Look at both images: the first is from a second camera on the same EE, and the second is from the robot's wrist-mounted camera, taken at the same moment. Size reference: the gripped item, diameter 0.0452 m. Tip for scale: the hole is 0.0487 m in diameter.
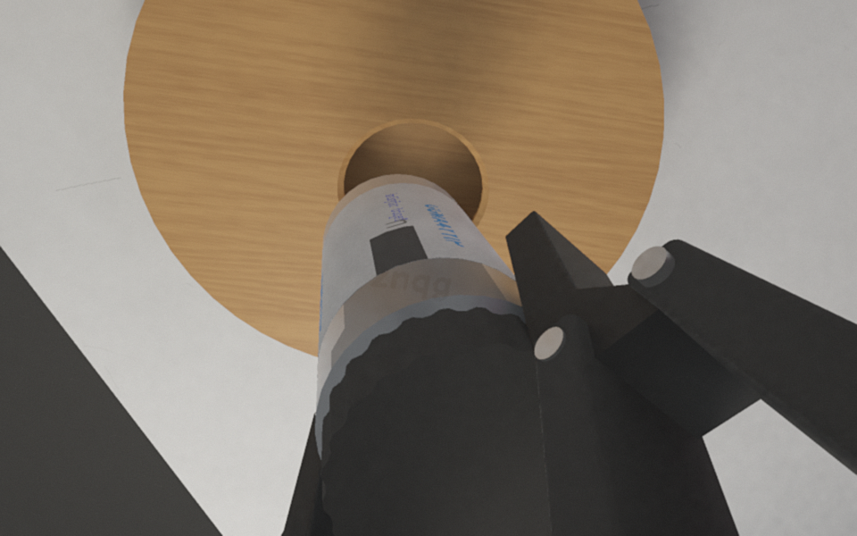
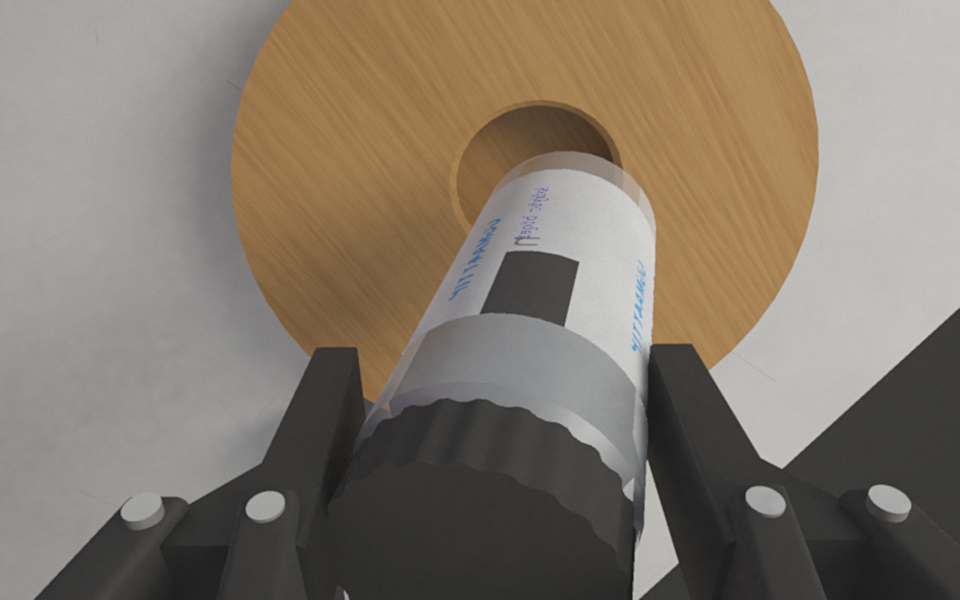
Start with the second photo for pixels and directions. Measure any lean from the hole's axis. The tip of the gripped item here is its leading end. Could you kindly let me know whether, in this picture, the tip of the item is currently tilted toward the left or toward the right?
The tip is tilted toward the right.

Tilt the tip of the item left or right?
Left
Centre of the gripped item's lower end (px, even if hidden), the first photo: (396, 245)
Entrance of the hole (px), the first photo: (413, 193)
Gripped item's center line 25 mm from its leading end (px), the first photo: (405, 273)
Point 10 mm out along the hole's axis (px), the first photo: (412, 205)
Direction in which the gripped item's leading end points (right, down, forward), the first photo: [-0.15, -0.34, 0.93]
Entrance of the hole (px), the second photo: (536, 187)
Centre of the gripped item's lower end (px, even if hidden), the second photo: (568, 230)
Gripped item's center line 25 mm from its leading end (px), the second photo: (555, 276)
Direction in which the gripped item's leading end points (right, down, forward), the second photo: [0.23, -0.51, 0.83]
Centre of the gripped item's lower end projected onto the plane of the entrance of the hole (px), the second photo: (557, 188)
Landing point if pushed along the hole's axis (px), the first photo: (400, 204)

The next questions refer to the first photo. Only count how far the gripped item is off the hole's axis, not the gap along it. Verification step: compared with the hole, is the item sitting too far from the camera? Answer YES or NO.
YES

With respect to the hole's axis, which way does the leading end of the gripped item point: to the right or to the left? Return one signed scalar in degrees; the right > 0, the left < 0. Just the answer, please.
-7.4

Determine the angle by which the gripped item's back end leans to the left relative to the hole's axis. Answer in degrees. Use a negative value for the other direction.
-7.4
